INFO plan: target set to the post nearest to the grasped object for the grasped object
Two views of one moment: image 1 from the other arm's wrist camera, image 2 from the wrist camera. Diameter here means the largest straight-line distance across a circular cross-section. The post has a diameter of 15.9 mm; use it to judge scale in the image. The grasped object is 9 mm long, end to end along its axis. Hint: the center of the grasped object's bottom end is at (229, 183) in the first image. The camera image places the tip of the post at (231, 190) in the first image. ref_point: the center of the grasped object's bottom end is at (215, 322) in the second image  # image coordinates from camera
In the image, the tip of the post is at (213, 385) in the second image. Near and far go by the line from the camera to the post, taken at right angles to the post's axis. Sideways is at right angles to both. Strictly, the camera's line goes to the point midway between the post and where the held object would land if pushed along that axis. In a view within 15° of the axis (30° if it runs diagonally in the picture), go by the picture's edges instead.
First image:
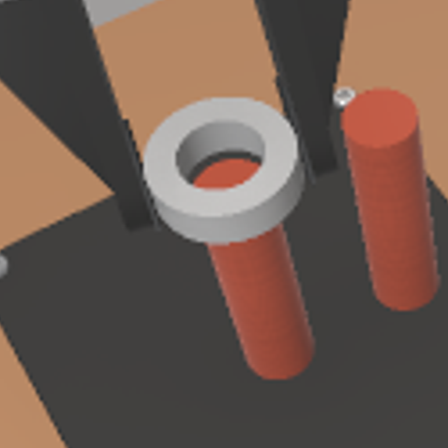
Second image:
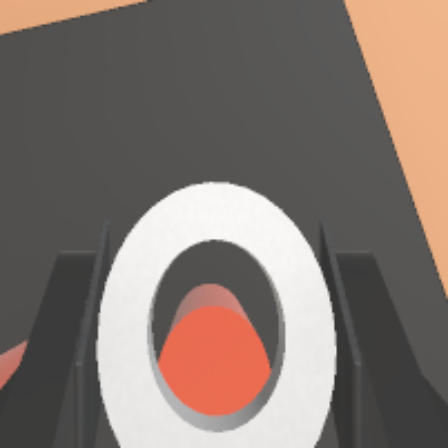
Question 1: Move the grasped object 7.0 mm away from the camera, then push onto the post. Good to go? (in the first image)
Yes. It's already straight, so go ahead.
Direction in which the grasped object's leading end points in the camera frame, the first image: [-0.03, 0.56, 0.83]
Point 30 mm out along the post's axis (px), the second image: (217, 438)
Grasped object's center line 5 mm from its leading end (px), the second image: (215, 326)
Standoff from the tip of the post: 10.6 mm
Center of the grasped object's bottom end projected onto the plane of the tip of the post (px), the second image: (214, 314)
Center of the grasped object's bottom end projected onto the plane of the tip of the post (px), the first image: (239, 216)
